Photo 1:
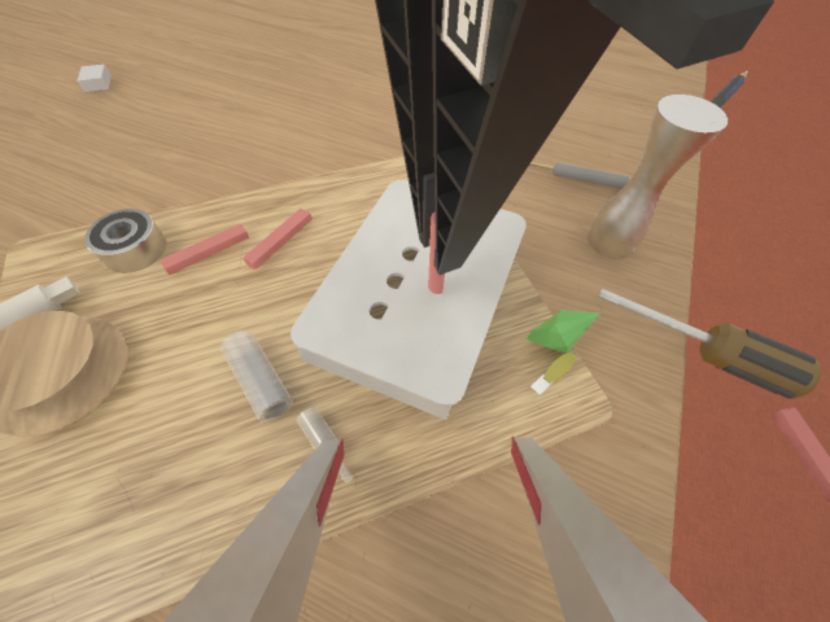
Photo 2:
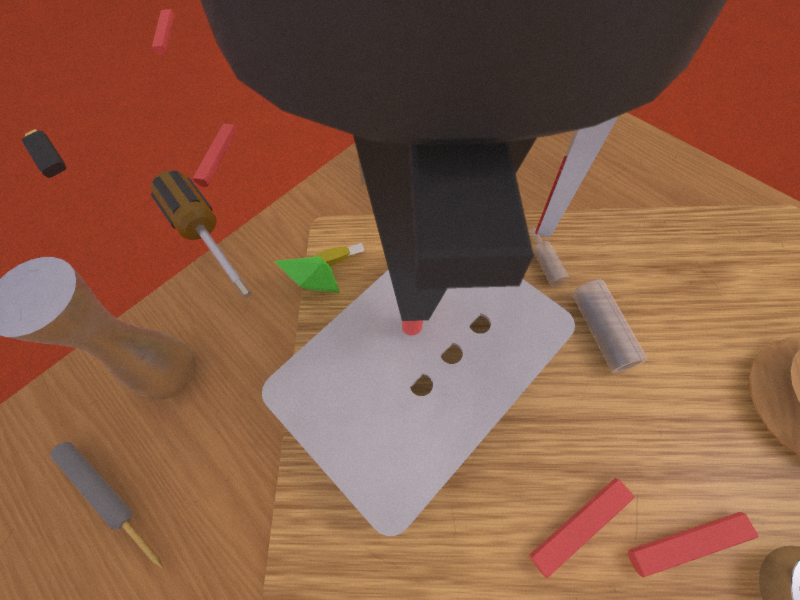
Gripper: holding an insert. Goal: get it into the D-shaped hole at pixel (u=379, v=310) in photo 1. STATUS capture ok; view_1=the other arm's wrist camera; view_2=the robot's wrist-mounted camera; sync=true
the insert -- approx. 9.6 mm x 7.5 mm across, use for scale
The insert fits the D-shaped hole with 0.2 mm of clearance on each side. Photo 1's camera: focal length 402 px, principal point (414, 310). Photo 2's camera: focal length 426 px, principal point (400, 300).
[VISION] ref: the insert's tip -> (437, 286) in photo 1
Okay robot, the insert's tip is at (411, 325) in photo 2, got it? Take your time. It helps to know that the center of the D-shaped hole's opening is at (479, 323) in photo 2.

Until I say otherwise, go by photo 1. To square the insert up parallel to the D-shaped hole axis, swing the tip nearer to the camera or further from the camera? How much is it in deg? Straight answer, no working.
3° nearer
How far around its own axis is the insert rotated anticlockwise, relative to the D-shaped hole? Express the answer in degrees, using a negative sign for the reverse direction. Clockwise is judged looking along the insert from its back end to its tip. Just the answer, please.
16
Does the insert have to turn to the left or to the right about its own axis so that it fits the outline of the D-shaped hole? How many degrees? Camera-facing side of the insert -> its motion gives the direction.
16° left
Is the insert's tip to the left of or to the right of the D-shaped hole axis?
right
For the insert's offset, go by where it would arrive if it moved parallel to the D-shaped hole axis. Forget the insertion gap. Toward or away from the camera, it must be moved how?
Toward the camera
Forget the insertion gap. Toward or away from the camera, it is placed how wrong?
Too far away from the camera
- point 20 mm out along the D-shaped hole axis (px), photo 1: (377, 285)
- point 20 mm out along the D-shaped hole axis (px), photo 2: (485, 303)
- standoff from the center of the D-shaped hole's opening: 2.8 mm
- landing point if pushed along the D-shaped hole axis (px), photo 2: (411, 328)
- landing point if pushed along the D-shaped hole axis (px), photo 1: (437, 289)
